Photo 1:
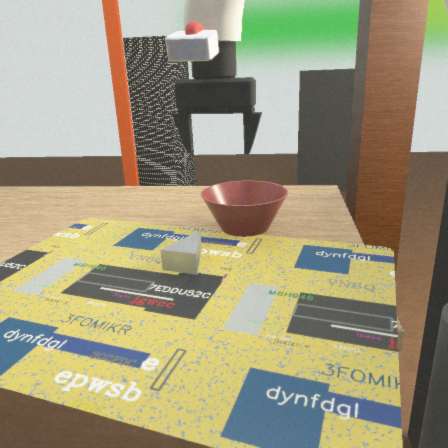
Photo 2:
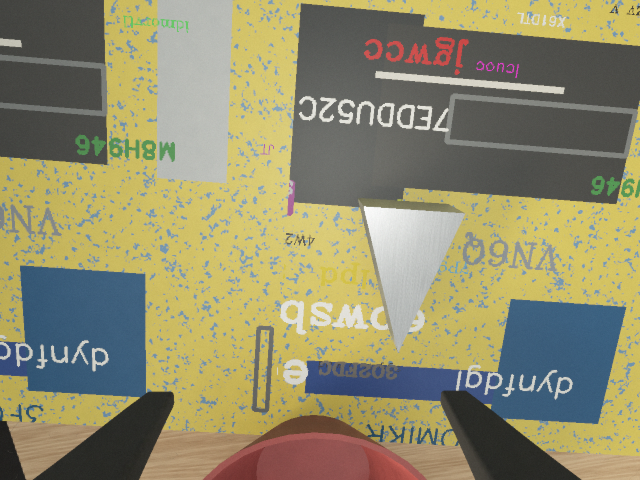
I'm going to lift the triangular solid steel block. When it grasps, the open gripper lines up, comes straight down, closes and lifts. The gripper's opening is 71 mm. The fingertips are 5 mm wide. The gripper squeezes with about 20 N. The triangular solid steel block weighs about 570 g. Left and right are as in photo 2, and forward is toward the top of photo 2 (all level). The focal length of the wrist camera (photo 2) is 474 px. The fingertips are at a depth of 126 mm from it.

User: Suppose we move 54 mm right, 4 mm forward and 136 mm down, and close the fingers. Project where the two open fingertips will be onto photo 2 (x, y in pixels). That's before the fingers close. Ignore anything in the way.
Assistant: (343, 251) and (473, 252)

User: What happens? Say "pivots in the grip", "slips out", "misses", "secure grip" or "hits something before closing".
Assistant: secure grip

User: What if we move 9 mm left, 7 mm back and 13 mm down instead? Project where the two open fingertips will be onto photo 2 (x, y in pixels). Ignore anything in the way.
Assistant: (158, 395) and (397, 394)

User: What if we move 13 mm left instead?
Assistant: (126, 399) and (393, 398)
